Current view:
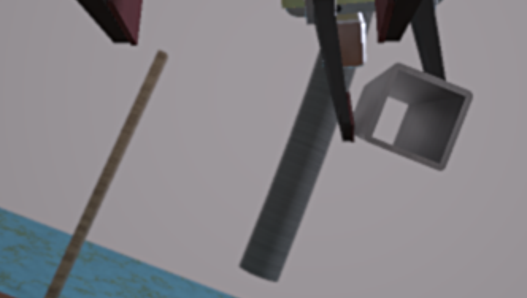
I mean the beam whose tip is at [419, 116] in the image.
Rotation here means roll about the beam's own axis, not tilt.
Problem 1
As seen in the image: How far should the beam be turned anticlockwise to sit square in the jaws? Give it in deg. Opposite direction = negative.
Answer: 27
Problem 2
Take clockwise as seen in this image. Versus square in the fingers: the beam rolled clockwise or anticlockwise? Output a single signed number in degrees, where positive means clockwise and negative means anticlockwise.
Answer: 27
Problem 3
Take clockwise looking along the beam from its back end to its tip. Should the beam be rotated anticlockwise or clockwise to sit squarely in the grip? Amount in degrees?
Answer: 27° clockwise
